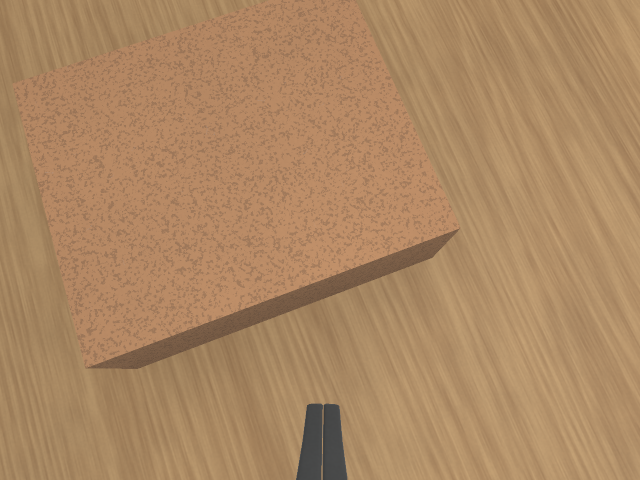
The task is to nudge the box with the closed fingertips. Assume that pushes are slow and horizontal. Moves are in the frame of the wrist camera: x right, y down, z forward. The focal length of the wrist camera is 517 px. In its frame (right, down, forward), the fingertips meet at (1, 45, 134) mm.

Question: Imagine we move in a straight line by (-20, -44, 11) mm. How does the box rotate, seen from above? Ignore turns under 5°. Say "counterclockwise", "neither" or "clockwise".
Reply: neither

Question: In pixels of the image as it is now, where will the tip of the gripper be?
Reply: (252, 243)
